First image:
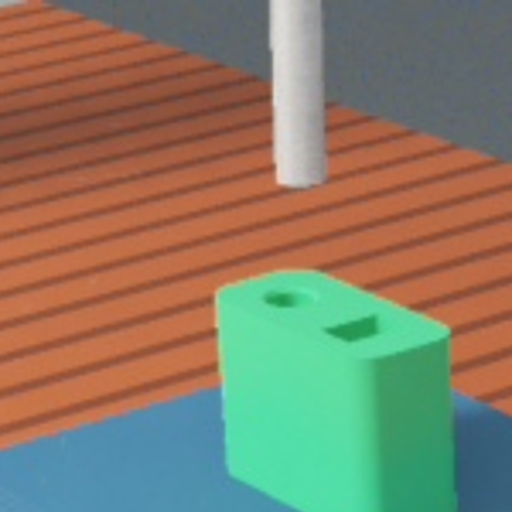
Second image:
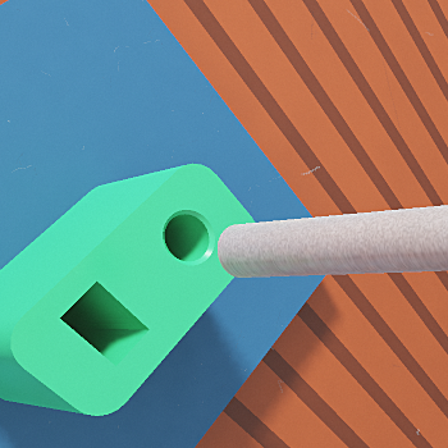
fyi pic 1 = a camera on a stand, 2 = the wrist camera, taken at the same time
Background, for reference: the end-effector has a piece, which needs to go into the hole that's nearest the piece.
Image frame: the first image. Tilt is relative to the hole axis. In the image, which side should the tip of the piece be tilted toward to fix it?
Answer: Right
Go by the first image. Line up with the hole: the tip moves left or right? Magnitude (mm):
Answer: Left, 3.9 mm
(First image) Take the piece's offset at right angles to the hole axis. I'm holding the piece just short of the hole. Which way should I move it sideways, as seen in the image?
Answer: Left.
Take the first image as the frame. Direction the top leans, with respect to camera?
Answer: Away from the camera.
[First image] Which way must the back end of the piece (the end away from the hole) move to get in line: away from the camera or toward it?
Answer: Toward it
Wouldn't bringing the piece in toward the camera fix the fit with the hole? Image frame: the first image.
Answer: No
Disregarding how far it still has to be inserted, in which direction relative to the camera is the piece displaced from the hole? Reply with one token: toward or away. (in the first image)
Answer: toward
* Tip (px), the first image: (301, 180)
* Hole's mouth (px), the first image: (290, 297)
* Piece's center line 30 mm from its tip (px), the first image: (297, 41)
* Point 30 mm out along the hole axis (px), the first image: (282, 167)
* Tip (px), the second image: (239, 251)
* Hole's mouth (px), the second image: (189, 237)
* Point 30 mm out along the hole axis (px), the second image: (267, 227)
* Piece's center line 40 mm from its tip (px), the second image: (393, 241)
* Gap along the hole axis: 29.1 mm
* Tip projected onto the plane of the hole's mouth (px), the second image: (164, 258)
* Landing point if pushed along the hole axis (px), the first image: (308, 306)
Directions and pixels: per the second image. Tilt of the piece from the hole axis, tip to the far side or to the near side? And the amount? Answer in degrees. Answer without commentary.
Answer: Near side, 5.4°
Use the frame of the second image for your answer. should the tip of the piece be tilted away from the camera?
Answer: yes
